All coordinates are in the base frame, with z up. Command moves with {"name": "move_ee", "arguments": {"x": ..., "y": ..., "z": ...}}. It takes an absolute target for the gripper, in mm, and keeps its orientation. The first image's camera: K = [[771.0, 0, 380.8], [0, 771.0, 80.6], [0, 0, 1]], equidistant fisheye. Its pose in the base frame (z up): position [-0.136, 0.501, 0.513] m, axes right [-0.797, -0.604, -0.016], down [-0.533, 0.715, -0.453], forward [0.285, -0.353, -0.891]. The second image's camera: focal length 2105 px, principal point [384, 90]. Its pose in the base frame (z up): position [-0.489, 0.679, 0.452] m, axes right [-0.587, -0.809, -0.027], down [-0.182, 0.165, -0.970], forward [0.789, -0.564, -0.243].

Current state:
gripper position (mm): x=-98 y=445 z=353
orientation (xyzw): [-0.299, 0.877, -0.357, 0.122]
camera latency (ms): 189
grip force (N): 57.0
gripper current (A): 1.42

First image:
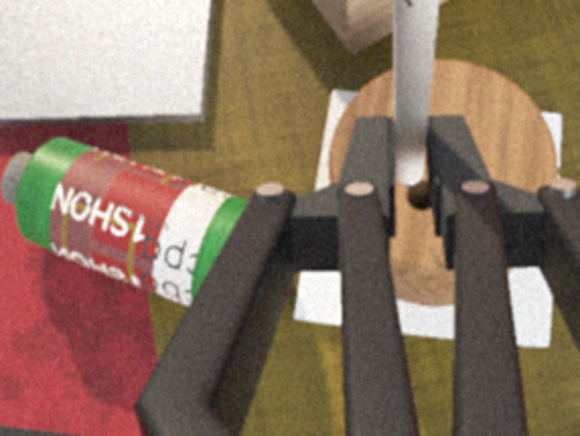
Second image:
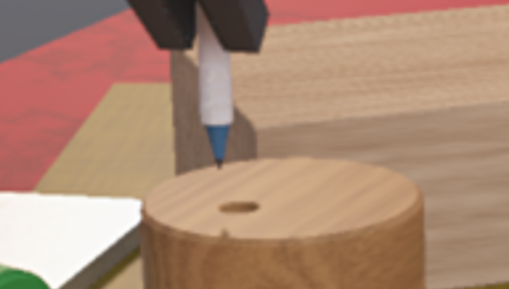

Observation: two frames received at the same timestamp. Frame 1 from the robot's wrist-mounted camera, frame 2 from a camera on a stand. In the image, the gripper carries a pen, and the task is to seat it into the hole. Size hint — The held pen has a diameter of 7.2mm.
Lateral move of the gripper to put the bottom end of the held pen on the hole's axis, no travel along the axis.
{"name": "move_ee", "arguments": {"x": -101, "y": 442, "z": 353}}
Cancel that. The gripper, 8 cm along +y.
{"name": "move_ee", "arguments": {"x": -98, "y": 525, "z": 353}}
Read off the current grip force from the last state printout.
57.0 N
